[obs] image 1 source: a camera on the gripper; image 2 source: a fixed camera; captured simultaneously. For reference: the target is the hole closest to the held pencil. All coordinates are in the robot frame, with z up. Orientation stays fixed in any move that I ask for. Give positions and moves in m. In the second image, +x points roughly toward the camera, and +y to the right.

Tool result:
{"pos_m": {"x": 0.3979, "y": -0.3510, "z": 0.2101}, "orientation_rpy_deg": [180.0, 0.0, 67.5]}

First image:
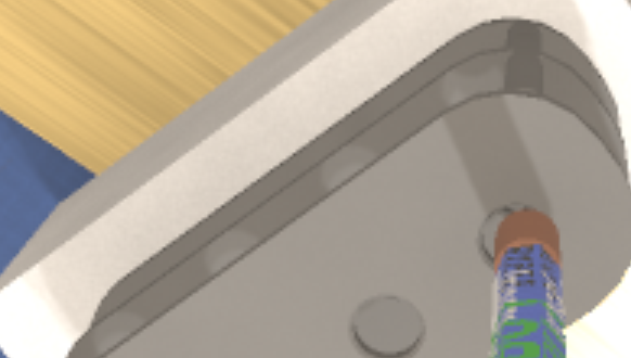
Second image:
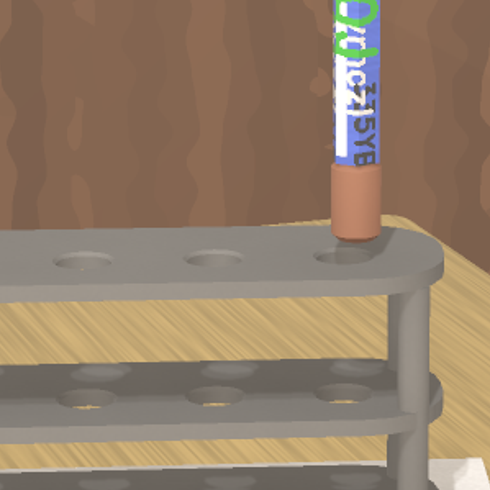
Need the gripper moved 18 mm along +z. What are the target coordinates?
{"x": 0.3979, "y": -0.3510, "z": 0.2281}
